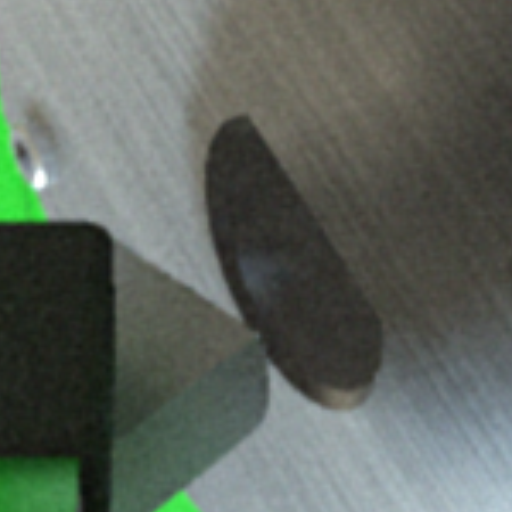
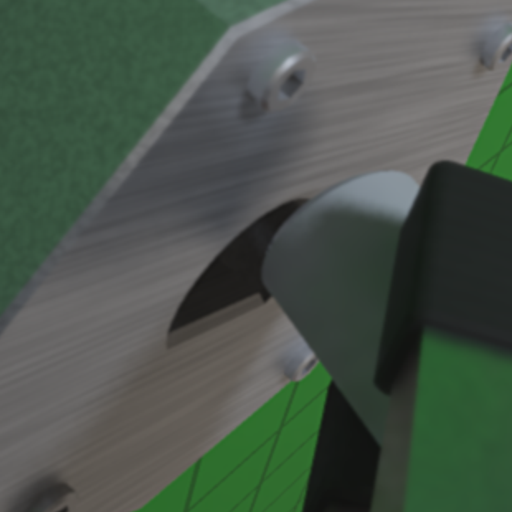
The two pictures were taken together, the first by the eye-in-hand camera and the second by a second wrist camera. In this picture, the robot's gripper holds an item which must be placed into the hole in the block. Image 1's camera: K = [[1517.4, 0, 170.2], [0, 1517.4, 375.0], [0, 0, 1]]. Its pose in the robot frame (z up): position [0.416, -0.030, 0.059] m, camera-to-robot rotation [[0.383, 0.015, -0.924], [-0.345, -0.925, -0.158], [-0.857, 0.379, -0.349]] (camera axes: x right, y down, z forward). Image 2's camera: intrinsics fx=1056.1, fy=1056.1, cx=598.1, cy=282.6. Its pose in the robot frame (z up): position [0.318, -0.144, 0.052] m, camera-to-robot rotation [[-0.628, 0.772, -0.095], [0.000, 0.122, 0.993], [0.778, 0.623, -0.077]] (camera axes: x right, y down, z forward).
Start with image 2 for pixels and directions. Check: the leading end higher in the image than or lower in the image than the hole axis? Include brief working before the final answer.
Leading end at [336, 227], hole at [246, 278]
Gap along the axis ≈ 4.3 mm
Pushed straight in, it lands at [303, 199]
Its miss has a component of 97.3 px toward the top of the picture
Scale that way ≈ 10.45 px/mm
Offset = 97.3 / 10.45 = 9.3 mm
Final answer: higher
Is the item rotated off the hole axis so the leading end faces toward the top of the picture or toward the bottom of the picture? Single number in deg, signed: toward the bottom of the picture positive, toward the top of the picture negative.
-13
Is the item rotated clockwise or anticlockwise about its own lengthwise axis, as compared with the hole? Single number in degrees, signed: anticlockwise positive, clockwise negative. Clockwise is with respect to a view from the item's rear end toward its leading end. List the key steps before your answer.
Across its leading end, its midline runs from [267, 249] to [398, 207]
Matched to the hole, that would run from [278, 230] to [387, 224]
So it's rolled about 19° anticlockwise
Final answer: 19
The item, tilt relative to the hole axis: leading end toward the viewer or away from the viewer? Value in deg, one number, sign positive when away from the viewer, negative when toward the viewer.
9
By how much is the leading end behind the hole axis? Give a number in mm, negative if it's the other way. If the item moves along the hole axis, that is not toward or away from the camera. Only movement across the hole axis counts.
-2.9
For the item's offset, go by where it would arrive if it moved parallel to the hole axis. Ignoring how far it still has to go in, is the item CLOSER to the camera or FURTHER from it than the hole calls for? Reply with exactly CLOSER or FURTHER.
CLOSER
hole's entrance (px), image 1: [287, 266]
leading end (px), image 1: [183, 326]
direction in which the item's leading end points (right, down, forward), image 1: [0.69, -0.52, 0.50]
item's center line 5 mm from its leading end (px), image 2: [366, 265]
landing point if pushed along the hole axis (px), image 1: [236, 304]
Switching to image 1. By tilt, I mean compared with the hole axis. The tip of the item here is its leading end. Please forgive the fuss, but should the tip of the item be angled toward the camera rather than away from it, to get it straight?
Yes
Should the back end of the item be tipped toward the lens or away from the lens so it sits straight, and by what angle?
Away from the lens, 11°
